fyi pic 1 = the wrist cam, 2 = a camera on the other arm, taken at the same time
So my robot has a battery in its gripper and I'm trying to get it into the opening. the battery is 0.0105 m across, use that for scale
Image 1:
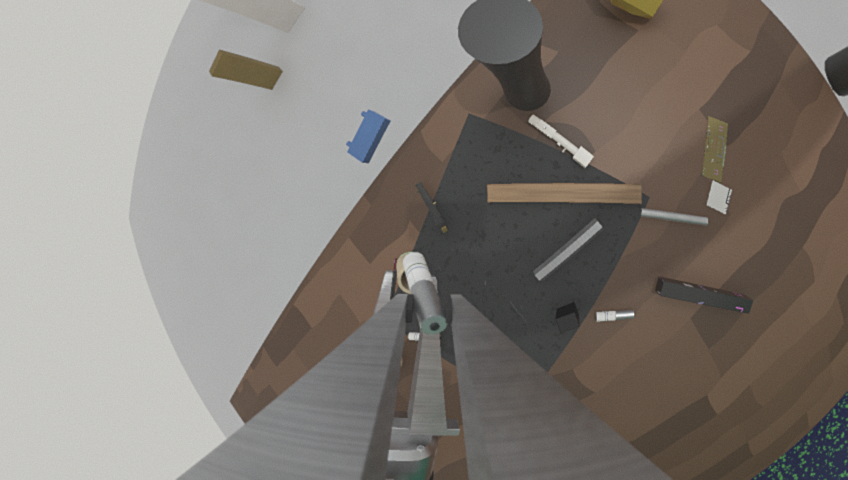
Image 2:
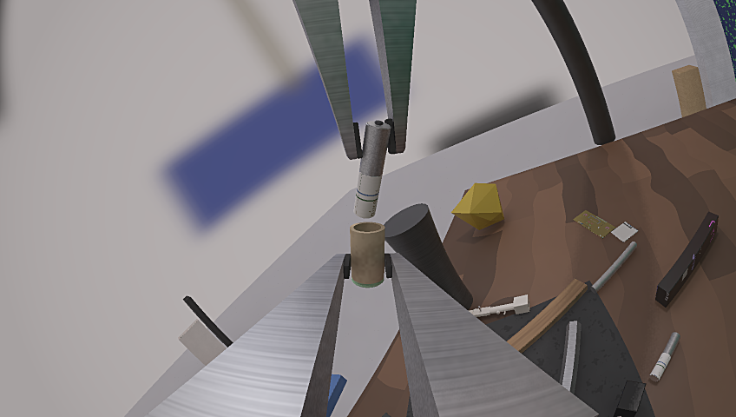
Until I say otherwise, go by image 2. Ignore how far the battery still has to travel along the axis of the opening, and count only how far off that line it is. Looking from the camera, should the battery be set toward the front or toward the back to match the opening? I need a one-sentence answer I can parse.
It should be set toward the front.

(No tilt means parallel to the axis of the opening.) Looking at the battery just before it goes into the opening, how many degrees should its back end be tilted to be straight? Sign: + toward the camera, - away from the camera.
-18°

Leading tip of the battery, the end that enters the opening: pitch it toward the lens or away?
Toward the lens

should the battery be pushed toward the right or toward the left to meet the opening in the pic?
toward the right

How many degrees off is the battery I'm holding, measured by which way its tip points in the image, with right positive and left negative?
-8°
